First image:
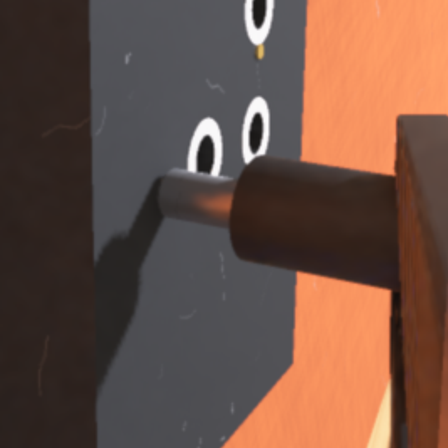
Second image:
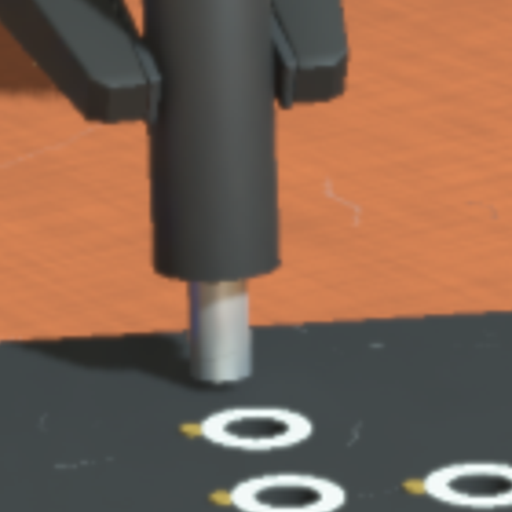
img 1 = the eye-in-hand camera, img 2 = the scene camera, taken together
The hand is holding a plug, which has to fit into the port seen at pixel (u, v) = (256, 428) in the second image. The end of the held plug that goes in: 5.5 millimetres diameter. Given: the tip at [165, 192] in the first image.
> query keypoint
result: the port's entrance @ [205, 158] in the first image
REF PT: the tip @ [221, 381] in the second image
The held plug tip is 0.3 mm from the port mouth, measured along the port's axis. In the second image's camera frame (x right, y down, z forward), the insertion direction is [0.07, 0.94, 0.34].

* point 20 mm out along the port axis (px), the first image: [364, 177]
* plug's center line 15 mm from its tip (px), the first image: [288, 214]
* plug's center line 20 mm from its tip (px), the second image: [212, 171]
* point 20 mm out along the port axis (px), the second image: [255, 219]
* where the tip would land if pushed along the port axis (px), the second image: [221, 385]
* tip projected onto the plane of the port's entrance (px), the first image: [162, 191]
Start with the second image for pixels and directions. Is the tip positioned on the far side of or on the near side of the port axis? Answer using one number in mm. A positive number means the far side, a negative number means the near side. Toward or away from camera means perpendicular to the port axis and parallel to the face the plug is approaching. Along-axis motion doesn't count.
11.1
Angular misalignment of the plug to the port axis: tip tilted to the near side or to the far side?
near side
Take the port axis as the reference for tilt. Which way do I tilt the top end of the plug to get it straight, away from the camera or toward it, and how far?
Toward the camera, 5.0 degrees
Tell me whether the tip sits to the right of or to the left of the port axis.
left
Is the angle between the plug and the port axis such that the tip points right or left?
right
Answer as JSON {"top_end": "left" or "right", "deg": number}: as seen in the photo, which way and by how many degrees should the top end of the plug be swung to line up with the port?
{"top_end": "right", "deg": 1.7}
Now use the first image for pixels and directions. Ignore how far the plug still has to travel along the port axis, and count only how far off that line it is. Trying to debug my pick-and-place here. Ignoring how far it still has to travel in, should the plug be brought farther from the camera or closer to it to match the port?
Farther
